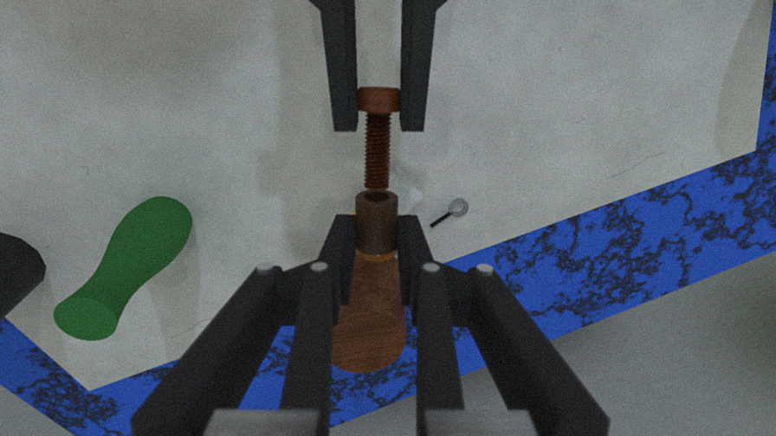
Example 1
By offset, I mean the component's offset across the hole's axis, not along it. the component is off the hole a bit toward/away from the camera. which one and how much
away, 2 mm
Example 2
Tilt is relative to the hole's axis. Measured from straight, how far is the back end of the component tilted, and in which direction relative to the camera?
4.9°, away from the camera
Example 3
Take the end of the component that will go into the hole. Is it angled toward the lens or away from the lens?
Toward the lens
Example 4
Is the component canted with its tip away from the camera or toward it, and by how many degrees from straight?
Tip toward the camera, 4.9°
